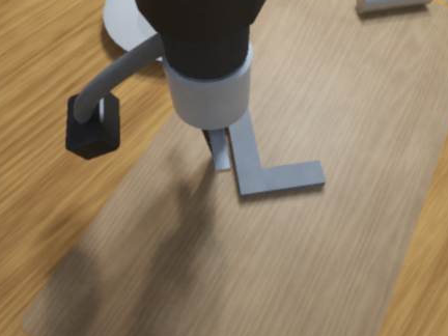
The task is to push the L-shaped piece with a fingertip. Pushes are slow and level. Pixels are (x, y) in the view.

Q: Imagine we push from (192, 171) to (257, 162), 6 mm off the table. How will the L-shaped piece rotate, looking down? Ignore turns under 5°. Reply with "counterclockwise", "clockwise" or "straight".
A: straight
